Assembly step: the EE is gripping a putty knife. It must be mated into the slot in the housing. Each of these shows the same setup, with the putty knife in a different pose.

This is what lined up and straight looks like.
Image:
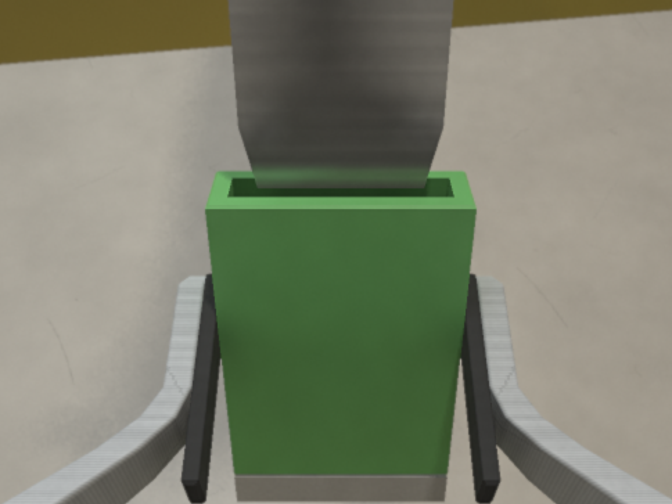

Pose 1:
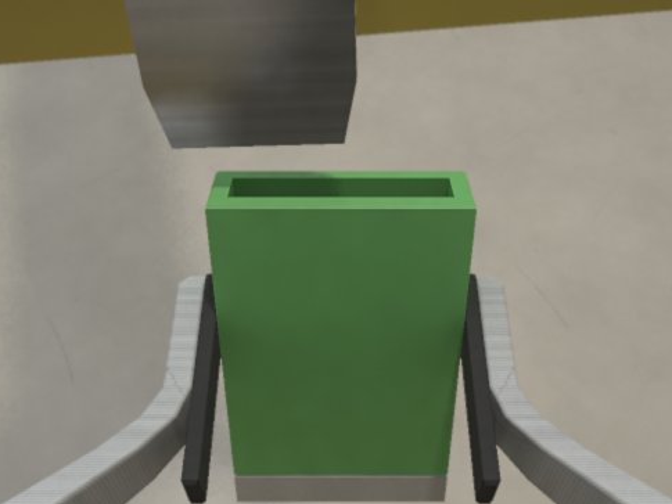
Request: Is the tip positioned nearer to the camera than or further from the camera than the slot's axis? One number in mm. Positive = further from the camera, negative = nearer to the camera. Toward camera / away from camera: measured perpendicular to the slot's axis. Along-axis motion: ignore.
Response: -0.1
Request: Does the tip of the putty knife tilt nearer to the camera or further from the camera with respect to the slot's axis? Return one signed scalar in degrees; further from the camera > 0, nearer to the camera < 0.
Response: 5
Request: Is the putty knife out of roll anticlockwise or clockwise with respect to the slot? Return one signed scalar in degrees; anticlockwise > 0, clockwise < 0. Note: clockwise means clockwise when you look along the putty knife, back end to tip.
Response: -1

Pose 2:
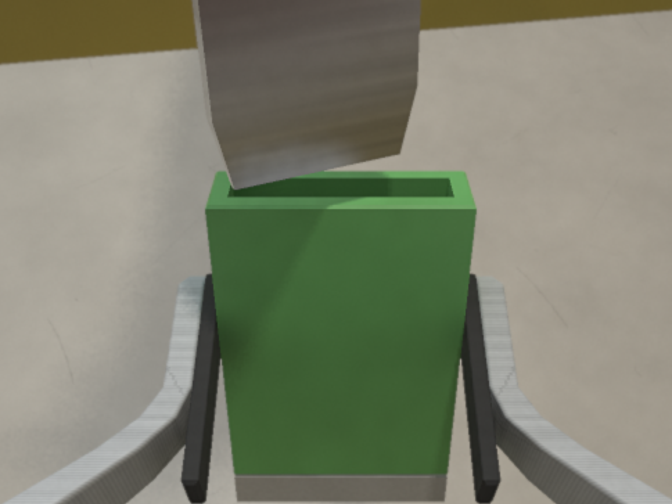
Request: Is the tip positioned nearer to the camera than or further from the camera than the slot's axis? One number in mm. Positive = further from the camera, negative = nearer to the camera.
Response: -6.2
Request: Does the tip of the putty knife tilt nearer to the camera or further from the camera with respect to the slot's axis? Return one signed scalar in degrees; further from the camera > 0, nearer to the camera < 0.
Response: 0
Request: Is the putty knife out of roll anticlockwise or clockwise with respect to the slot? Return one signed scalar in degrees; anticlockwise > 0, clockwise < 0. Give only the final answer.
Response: 25

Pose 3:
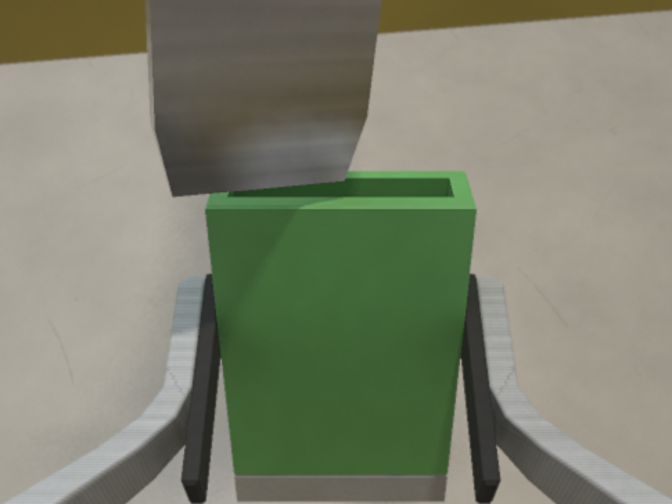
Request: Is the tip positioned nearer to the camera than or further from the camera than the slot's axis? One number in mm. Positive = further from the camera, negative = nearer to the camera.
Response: -6.7
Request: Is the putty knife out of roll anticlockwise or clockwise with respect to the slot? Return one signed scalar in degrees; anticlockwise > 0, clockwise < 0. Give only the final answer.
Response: 23

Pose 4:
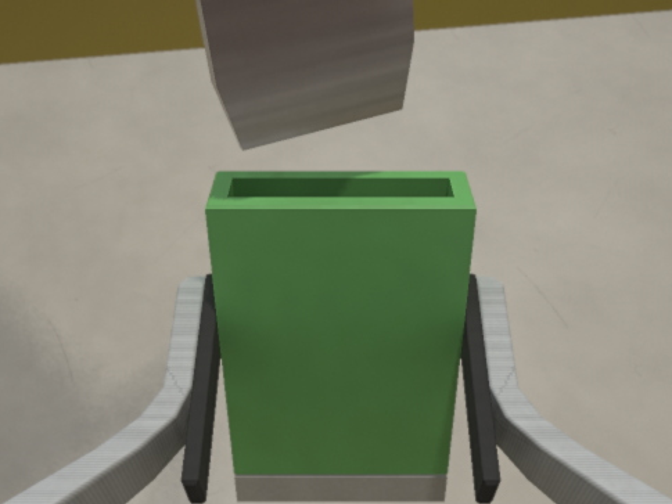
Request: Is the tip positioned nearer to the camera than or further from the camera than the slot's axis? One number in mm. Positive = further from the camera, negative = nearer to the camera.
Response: -0.1
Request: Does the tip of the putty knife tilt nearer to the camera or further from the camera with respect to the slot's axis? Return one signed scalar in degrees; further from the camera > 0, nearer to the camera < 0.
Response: 0
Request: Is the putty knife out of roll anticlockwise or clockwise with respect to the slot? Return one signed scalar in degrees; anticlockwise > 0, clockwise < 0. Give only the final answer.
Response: 24

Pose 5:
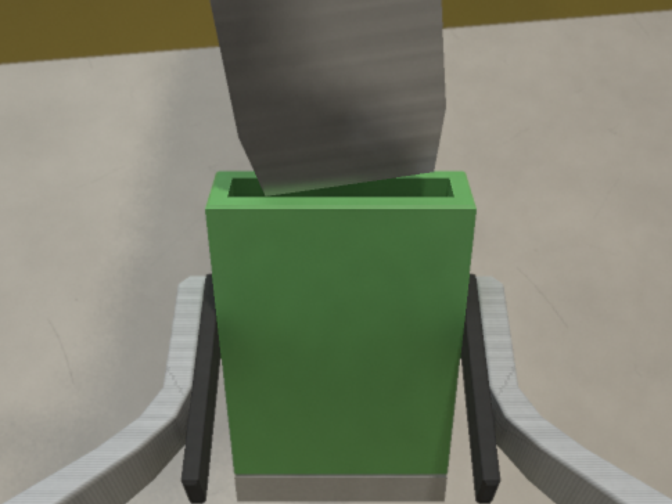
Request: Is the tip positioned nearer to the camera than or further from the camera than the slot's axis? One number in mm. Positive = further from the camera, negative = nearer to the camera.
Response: -1.6
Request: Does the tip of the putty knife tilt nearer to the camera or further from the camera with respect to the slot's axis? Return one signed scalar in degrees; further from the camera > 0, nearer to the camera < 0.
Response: 0
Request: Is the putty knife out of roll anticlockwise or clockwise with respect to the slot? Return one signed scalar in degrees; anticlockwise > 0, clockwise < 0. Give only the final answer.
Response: 4
